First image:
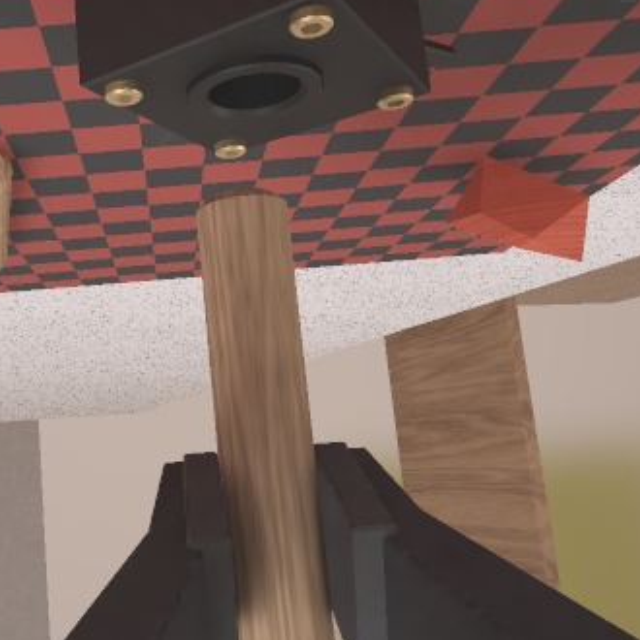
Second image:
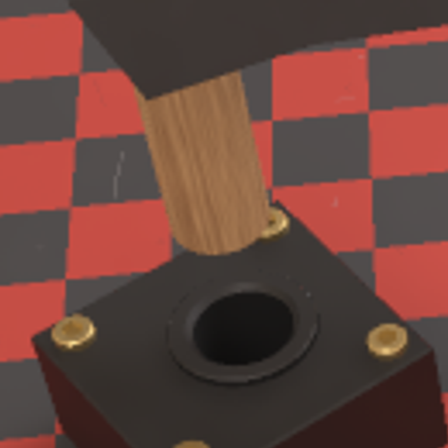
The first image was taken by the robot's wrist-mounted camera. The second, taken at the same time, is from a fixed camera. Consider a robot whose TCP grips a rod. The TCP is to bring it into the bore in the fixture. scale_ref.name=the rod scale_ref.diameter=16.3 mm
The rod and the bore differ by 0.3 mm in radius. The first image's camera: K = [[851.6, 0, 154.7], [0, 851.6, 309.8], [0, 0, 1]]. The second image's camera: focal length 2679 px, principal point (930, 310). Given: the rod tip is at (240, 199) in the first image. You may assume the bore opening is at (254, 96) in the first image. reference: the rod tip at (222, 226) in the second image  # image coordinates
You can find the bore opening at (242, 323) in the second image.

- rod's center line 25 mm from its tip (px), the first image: (254, 336)
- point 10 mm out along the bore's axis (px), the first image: (259, 148)
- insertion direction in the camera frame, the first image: [-0.08, -0.98, 0.18]
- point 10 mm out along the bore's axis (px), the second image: (232, 283)
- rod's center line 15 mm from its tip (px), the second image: (206, 162)
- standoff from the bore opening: 19.2 mm
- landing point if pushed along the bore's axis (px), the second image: (241, 304)
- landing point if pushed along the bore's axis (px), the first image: (230, 98)
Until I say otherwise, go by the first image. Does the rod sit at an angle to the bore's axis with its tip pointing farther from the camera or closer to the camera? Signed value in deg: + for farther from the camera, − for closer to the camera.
0
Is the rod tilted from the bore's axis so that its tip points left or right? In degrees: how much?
0 deg
